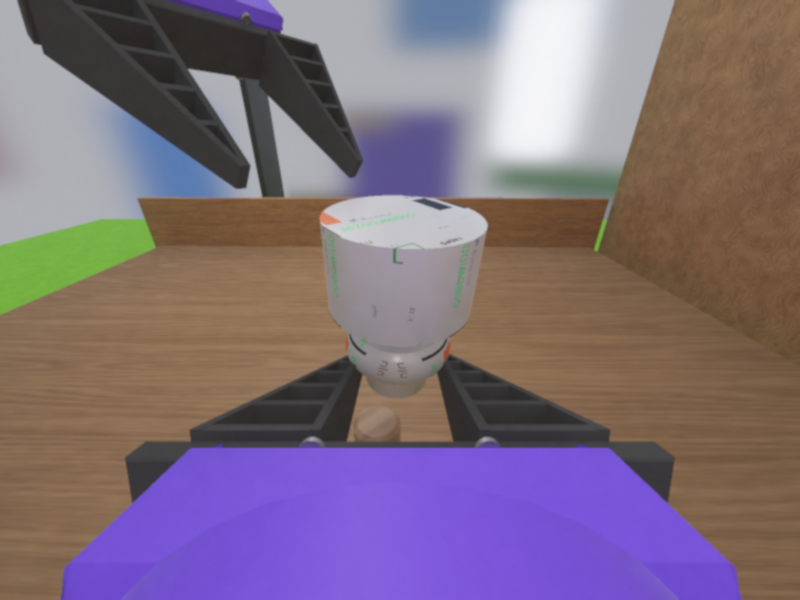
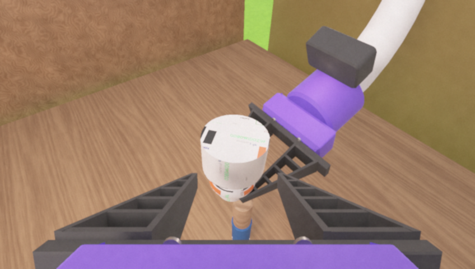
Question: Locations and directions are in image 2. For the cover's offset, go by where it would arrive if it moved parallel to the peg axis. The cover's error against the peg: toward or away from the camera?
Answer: Away
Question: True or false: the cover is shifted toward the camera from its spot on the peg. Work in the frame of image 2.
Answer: False
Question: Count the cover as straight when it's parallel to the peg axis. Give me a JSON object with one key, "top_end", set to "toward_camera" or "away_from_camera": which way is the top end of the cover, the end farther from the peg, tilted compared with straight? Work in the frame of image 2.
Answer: {"top_end": "away_from_camera"}
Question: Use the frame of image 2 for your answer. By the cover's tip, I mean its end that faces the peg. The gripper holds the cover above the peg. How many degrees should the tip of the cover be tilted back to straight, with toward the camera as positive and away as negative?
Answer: -5.1°
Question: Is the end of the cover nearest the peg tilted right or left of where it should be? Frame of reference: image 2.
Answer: left
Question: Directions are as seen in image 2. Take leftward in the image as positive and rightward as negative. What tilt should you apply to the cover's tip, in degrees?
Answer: -2.6°
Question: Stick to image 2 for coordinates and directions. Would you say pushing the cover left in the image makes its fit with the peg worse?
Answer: Yes
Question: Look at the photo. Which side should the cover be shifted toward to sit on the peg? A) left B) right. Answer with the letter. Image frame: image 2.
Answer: B
